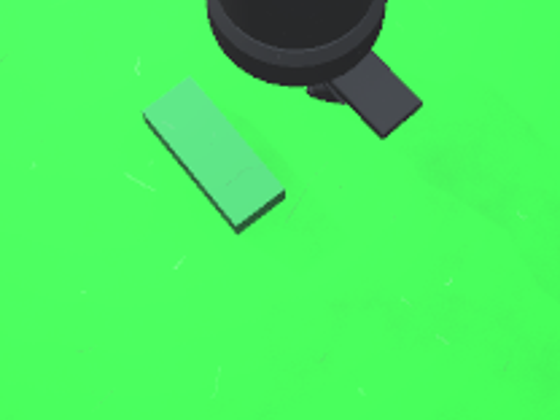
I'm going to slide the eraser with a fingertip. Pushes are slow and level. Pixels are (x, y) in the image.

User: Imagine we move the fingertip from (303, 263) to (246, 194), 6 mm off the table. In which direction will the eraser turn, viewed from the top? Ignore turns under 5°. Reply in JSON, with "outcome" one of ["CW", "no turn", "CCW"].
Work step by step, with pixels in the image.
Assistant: In the image, it goes mostly up.
The center of mass is at (213, 155).
The push's line passes through the center of mass.
Pushing up, through the center of mass, slides it with almost no turn.
Answer: {"outcome": "no turn"}
